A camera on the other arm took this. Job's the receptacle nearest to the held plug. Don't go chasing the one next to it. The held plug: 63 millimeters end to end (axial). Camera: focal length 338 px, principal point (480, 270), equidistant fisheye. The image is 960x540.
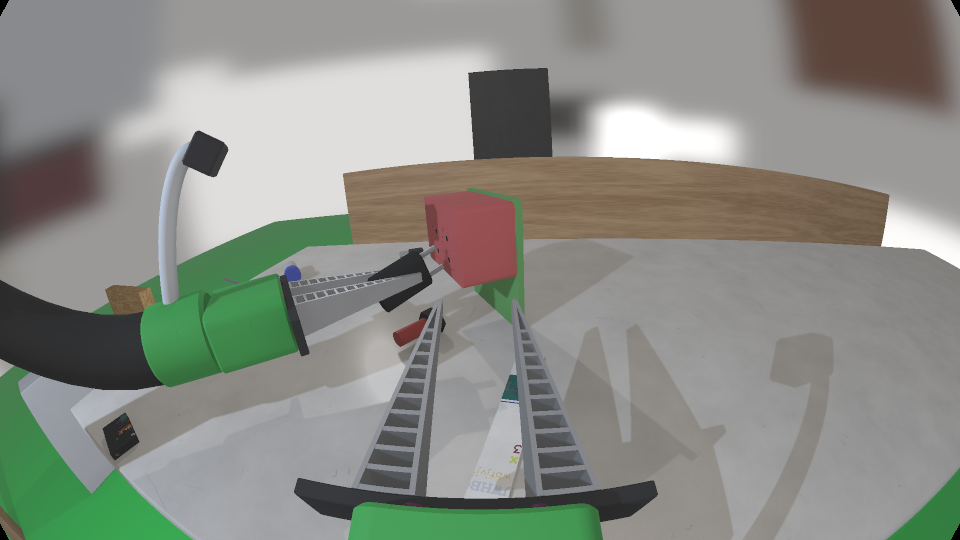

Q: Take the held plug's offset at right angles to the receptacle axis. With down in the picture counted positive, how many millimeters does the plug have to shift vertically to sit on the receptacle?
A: -4.7 mm
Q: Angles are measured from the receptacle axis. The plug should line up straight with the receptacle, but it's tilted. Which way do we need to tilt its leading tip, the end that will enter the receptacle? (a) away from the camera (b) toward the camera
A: b
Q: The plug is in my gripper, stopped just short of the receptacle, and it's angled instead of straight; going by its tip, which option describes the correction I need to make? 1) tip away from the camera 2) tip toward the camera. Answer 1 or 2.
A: 2
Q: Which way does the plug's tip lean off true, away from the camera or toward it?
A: Away
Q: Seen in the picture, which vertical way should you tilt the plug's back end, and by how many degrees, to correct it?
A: Up, 20°
